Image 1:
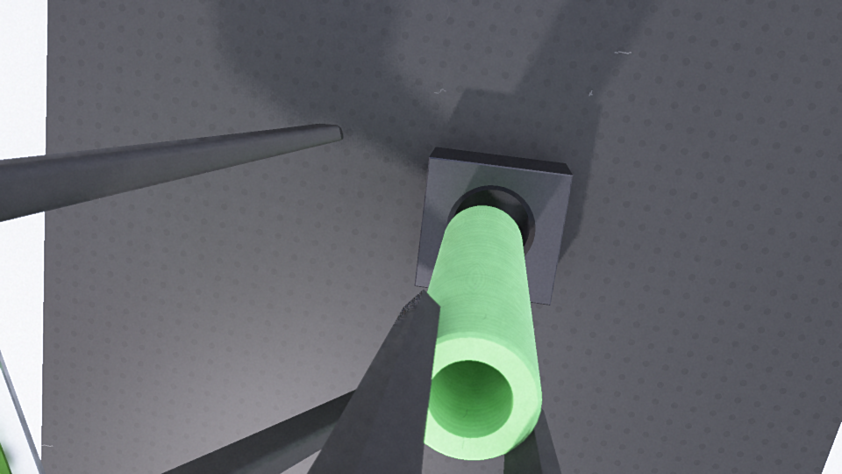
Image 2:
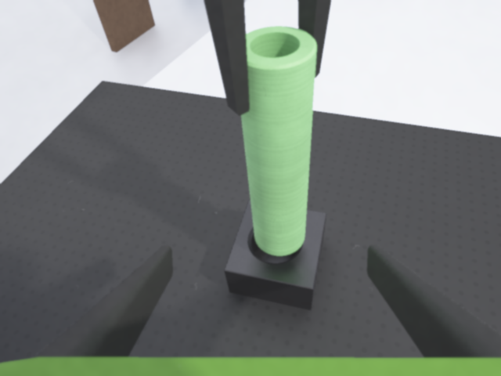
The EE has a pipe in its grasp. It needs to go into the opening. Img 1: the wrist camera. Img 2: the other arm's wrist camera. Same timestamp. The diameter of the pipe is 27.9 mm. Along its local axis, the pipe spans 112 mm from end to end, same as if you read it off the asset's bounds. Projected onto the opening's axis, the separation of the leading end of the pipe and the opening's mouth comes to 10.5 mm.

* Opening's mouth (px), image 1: (490, 228)
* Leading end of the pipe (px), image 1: (482, 244)
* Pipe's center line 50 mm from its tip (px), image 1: (478, 292)
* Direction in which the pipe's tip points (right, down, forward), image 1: [0.11, -0.26, 0.96]
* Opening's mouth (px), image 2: (275, 239)
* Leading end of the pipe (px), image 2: (279, 233)
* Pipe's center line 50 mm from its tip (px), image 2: (278, 171)
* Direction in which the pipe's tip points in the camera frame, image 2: [0.07, 0.66, 0.75]
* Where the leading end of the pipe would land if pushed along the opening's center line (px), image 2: (279, 244)
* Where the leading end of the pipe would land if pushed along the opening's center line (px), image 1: (483, 236)

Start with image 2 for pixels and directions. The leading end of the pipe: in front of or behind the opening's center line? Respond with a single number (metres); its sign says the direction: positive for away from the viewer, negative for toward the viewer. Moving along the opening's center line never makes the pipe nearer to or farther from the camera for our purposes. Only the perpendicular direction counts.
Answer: -0.0031

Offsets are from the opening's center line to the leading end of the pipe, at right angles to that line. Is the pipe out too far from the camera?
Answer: No
